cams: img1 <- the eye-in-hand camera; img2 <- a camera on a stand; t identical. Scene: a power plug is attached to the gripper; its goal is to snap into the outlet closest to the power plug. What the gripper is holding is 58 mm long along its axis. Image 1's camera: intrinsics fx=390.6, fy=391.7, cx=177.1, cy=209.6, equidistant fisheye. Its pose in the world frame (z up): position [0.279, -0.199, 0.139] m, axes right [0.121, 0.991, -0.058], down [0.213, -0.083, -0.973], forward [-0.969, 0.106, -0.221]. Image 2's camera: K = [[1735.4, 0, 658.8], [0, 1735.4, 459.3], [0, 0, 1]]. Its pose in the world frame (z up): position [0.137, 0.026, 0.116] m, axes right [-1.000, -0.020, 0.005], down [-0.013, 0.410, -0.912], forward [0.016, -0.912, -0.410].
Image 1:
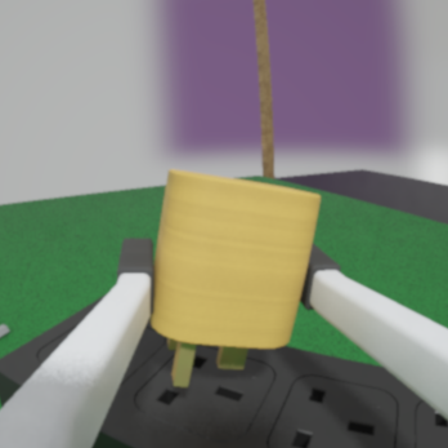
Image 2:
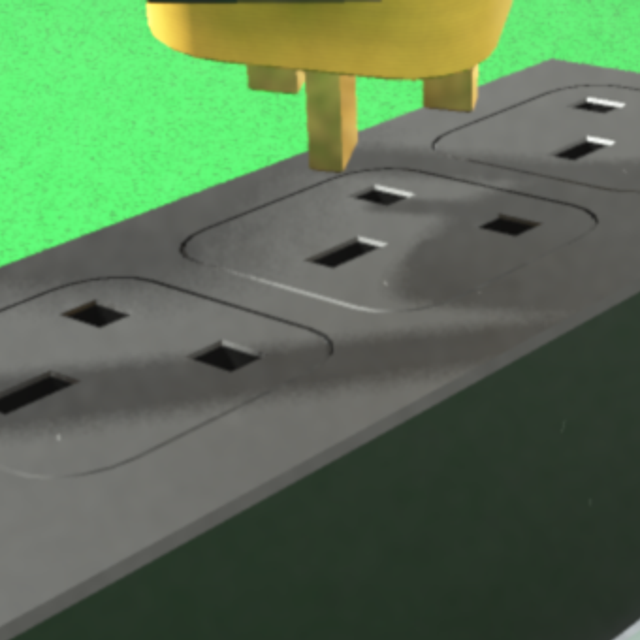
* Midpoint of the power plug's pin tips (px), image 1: [206, 365]
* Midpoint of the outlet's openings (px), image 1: [208, 386]
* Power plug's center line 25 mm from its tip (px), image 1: [221, 291]
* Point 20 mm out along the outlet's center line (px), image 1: [212, 338]
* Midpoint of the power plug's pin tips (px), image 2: [347, 130]
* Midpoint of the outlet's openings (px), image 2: [389, 232]
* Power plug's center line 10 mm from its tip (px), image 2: [344, 53]
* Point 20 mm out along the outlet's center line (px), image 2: [369, 73]
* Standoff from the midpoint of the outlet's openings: 12.6 mm
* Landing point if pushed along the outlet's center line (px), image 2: [360, 227]
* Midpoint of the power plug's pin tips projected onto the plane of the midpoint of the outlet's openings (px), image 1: [204, 394]
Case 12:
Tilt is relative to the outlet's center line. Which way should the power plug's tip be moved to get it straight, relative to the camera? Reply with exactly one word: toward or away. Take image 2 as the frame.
toward
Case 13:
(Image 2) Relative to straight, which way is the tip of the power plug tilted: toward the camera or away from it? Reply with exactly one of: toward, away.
away
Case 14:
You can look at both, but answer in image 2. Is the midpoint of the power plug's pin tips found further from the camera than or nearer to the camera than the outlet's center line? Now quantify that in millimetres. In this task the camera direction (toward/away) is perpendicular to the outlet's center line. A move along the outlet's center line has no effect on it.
Further, 3.1 mm
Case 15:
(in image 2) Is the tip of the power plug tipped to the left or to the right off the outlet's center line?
Left
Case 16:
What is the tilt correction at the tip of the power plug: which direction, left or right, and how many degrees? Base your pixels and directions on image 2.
Right, 5°
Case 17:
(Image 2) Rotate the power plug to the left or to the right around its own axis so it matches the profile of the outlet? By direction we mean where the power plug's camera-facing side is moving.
Left
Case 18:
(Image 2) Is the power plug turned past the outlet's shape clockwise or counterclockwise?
counterclockwise
